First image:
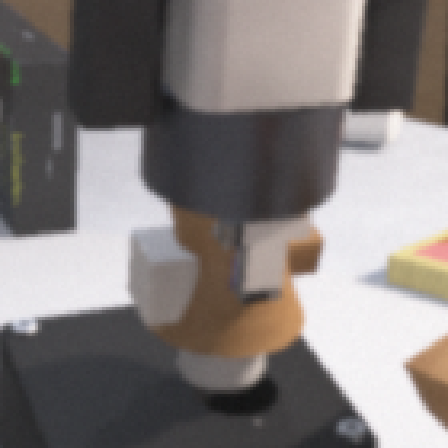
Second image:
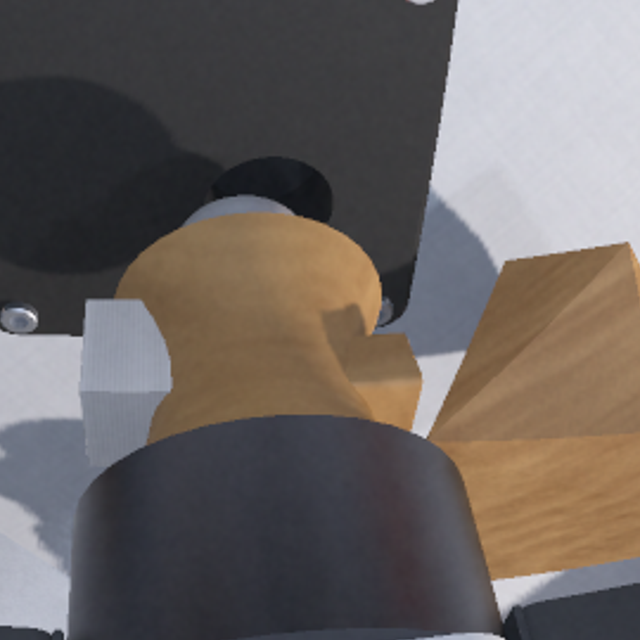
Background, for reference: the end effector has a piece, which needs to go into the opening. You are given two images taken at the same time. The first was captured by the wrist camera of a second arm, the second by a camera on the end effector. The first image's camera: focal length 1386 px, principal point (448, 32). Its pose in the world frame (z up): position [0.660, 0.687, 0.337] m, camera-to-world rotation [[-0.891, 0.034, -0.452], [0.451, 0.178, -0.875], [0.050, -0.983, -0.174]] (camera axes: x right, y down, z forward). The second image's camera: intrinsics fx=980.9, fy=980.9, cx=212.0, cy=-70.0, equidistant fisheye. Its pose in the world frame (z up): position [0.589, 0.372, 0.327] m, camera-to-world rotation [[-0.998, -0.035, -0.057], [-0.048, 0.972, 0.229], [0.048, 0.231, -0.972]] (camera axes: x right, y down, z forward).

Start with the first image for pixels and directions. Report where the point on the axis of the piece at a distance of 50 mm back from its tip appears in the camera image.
(242, 138)
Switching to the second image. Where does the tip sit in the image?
(241, 244)
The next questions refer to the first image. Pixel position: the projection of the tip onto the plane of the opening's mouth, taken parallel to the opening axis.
(218, 395)
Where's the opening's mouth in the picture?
(236, 391)
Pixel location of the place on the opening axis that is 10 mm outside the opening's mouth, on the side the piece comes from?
(241, 348)
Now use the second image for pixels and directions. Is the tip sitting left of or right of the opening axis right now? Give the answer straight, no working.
left
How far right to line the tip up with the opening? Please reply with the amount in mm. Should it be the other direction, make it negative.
4.1
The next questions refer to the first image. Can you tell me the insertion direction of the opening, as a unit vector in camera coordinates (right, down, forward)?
[-0.13, 0.94, 0.32]
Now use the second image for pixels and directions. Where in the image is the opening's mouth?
(268, 208)
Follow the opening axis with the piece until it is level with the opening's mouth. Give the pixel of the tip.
(237, 211)
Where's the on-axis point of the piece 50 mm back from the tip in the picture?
(278, 597)
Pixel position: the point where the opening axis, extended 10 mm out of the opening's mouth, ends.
(276, 259)
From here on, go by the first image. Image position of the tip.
(220, 367)
